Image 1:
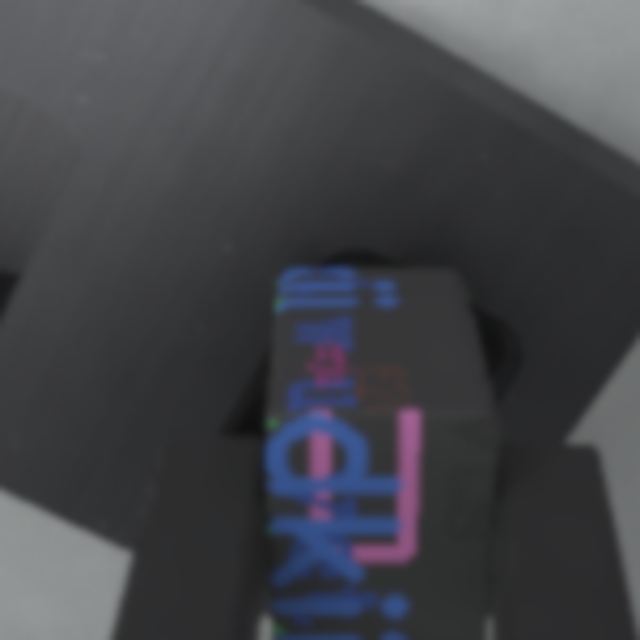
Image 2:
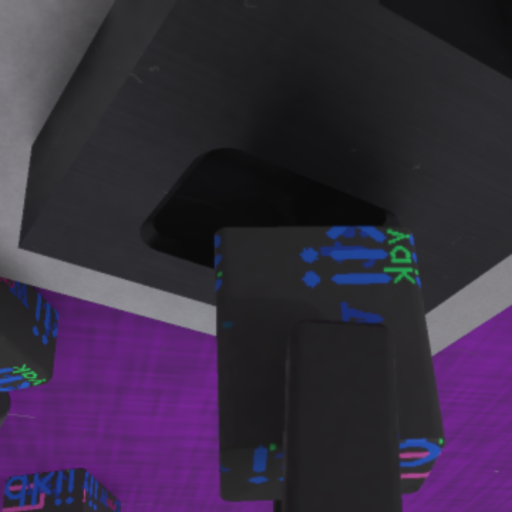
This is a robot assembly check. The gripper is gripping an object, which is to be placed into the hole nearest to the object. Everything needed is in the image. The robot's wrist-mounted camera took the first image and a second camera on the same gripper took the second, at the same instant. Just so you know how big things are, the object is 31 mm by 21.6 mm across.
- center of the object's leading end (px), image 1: (369, 390)
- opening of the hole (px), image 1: (362, 411)
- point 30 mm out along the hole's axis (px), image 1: (368, 542)
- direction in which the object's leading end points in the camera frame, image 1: [0.02, -0.43, 0.90]
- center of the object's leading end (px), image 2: (309, 265)
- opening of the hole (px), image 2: (271, 231)
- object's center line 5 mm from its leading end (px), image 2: (312, 290)
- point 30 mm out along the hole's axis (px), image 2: (278, 391)
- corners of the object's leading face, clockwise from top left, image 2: (214, 225), (414, 224), (391, 299), (215, 301)
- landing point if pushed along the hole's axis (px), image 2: (307, 233)
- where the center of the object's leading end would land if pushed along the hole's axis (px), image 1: (368, 366)
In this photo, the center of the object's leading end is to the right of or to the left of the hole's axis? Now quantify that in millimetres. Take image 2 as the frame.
right, 6.1 mm
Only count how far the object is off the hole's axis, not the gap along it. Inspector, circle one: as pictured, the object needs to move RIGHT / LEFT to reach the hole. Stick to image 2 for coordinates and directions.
Left
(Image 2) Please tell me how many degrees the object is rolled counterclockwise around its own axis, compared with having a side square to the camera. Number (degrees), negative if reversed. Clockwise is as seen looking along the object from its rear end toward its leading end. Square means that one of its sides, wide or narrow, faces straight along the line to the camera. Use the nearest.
-8
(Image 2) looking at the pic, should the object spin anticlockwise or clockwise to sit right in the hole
clockwise
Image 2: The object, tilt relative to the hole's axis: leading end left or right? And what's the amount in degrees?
left, 1 deg
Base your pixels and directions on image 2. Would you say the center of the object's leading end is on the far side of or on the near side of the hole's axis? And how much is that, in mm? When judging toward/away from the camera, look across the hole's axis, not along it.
far side, 1.2 mm
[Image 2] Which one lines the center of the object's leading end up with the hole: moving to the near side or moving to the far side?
near side
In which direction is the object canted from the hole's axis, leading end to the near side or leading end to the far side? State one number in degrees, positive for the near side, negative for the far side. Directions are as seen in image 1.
-1
